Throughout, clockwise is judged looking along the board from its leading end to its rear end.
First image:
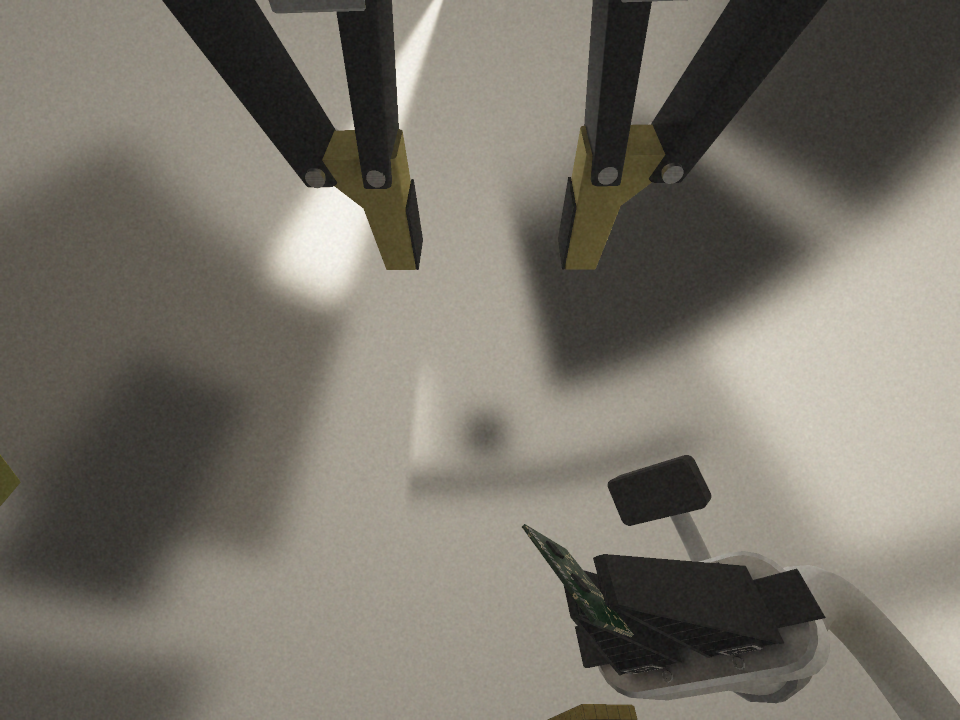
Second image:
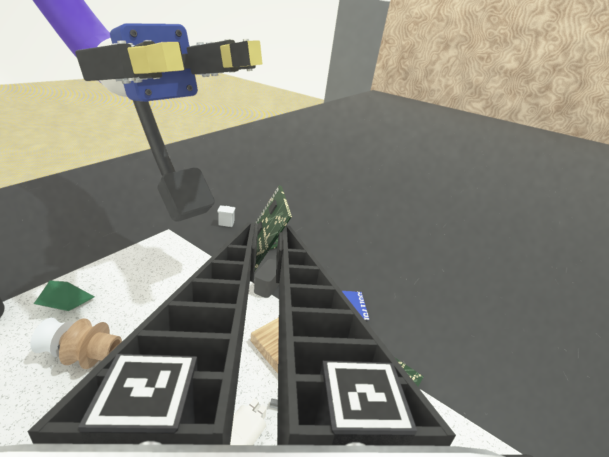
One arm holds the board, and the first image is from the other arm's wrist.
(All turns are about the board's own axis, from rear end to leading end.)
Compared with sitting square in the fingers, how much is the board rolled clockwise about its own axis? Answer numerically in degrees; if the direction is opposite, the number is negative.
-27
